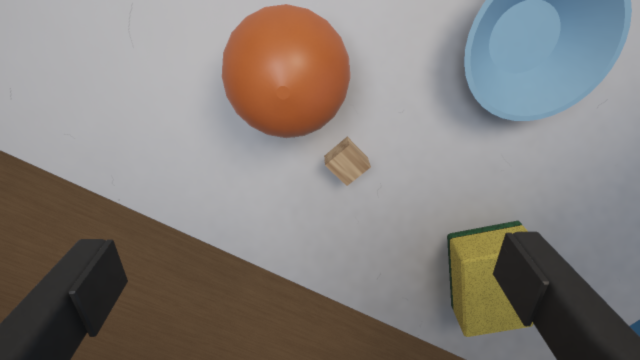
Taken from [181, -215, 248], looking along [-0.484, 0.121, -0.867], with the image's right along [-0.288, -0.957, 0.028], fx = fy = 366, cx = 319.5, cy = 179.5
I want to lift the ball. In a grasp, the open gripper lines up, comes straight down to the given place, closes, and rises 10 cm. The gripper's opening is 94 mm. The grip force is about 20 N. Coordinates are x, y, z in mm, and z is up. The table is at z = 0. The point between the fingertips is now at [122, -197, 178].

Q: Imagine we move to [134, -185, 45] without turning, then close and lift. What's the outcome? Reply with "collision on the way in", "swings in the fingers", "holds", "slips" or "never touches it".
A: holds
